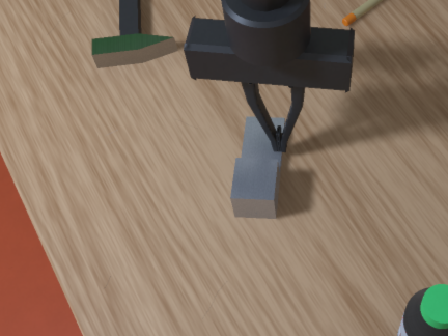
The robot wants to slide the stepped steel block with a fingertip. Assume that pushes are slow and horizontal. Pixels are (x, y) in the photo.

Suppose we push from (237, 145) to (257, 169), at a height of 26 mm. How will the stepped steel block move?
It slides along with almost no turn.
